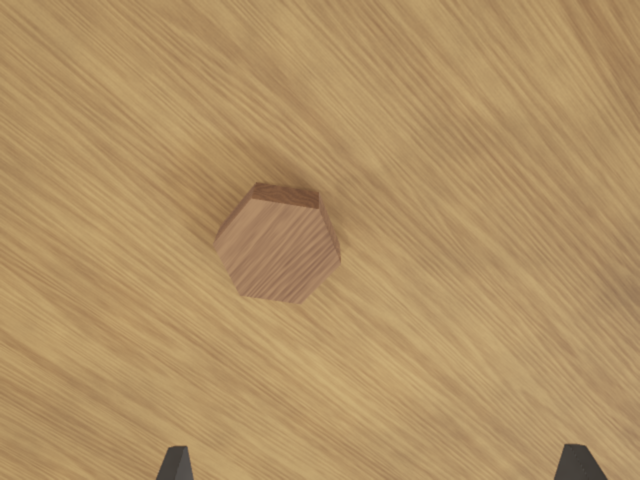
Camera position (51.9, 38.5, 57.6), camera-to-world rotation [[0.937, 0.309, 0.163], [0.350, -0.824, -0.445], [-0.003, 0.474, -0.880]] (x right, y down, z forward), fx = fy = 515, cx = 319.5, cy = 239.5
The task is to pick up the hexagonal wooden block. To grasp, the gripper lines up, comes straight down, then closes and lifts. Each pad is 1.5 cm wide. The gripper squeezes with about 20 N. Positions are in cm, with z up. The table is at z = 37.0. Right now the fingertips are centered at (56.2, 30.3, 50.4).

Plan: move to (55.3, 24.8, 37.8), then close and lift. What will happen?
A finger catches its edge, and pushes it aside.

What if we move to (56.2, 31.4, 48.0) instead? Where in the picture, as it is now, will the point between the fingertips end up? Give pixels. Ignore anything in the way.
(383, 348)

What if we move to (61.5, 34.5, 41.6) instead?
(544, 202)

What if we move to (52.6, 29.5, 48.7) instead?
(212, 385)

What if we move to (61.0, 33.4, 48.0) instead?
(604, 345)
